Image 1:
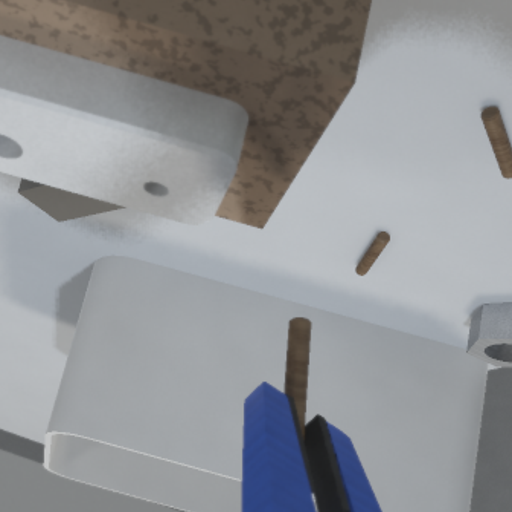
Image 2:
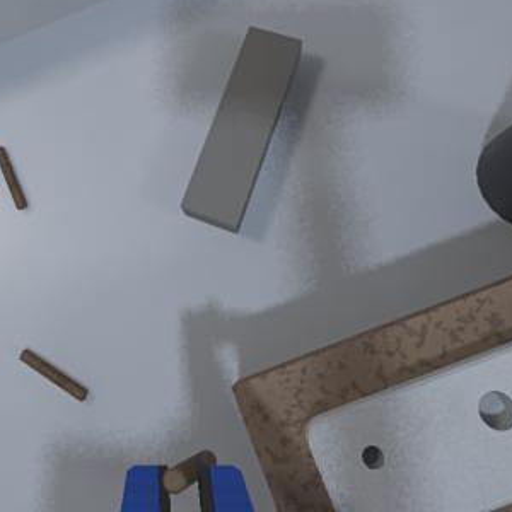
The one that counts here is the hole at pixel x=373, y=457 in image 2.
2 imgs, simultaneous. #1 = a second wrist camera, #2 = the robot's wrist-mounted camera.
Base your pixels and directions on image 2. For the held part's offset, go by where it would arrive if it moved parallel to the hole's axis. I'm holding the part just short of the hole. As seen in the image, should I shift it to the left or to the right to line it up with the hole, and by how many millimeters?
To the right, 35 mm
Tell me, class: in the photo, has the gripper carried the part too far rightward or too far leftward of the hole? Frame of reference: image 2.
It has carried it too far leftward.
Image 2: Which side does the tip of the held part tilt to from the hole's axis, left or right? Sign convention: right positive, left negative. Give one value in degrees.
9
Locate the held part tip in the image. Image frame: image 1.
(300, 319)
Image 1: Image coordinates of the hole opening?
(155, 189)
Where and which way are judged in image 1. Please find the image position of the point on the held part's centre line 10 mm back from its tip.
(296, 371)
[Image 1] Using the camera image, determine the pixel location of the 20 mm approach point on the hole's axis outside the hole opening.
(128, 289)
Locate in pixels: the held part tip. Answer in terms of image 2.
(207, 460)
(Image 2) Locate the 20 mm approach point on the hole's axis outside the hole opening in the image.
(389, 472)
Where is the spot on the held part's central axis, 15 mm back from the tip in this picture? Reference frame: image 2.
(189, 471)
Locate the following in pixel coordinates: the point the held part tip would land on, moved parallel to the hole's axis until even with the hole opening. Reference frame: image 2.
(211, 452)
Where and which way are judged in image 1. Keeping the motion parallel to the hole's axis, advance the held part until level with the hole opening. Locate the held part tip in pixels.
(311, 265)
